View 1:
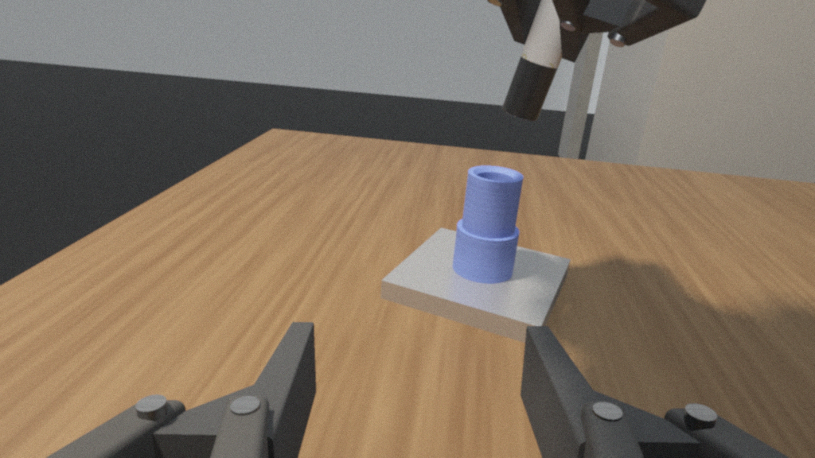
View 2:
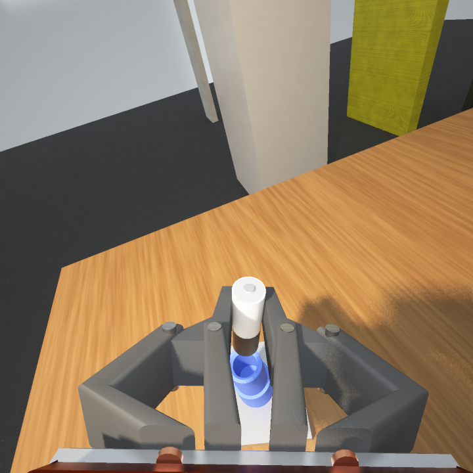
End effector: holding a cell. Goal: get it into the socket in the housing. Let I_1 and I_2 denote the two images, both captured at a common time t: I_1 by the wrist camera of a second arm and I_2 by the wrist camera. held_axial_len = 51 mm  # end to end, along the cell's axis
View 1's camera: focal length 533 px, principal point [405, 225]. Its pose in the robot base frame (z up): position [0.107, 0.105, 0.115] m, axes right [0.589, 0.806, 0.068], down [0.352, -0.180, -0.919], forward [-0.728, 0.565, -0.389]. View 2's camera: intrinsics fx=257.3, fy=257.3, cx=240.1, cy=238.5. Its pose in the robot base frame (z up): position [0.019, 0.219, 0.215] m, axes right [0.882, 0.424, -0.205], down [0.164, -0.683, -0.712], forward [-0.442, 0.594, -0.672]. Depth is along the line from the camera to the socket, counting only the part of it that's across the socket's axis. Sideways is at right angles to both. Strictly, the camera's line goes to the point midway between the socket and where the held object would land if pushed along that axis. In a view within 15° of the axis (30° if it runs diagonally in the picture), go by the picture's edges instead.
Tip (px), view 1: [519, 114]
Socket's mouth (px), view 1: [495, 173]
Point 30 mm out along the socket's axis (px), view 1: [506, 99]
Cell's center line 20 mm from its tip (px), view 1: [538, 63]
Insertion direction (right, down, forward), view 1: [-0.07, 0.92, 0.39]
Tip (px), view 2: [245, 343]
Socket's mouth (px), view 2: [244, 363]
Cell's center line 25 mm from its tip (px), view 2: [246, 320]
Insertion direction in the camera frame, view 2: [0.20, 0.71, 0.67]
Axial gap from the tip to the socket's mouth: 2.5 cm
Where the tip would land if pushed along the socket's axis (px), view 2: [253, 361]
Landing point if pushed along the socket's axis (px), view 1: [509, 176]

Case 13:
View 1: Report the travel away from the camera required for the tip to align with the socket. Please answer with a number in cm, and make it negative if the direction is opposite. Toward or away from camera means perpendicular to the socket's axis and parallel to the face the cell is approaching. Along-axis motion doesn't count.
+0.1

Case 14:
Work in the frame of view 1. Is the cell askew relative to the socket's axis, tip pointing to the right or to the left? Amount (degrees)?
12 degrees left

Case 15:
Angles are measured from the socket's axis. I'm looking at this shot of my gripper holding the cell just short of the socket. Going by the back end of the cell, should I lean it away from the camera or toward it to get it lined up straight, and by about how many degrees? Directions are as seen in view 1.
Away from the camera, 3°

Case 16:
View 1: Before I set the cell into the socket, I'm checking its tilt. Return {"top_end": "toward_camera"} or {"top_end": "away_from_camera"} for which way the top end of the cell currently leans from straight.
{"top_end": "toward_camera"}

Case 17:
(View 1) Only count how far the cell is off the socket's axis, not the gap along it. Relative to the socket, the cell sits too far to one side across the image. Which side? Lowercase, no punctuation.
right

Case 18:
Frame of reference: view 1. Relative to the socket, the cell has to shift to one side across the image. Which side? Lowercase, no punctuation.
left

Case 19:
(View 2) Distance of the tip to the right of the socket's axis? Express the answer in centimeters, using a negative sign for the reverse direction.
+0.6

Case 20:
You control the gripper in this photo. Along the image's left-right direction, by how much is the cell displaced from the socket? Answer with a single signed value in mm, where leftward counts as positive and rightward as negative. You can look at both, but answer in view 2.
-6 mm
